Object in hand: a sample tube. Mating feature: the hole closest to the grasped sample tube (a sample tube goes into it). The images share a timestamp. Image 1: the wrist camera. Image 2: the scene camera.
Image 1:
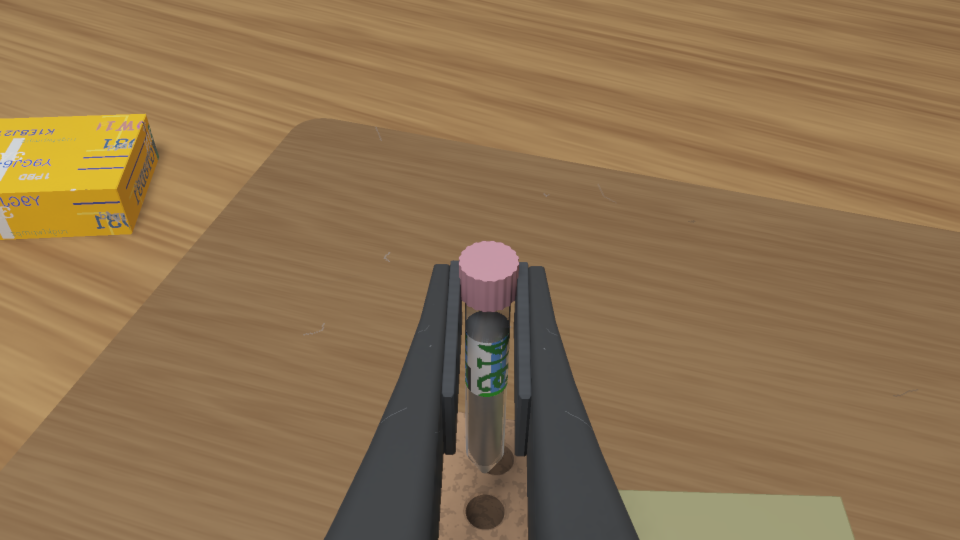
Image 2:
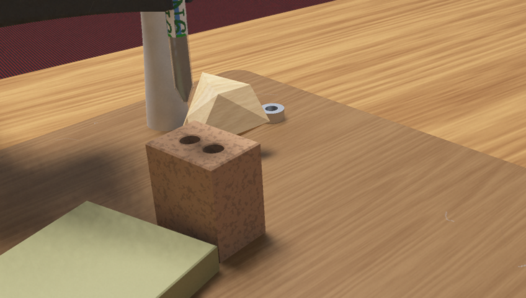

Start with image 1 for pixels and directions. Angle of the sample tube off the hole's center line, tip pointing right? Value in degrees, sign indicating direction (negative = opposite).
0
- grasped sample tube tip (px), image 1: [484, 469]
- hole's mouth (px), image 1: [485, 510]
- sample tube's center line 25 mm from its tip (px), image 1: [485, 400]
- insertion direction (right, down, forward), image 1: [-0.01, 0.74, 0.67]
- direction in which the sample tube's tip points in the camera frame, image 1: [-0.01, 0.74, 0.67]
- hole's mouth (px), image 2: [189, 139]
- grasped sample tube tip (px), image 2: [185, 103]
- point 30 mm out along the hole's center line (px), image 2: [182, 77]
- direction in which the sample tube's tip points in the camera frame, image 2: [0.05, 0.89, 0.45]
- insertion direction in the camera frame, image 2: [0.05, 0.89, 0.45]
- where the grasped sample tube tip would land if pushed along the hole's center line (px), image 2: [190, 138]
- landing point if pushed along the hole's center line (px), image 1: [483, 511]
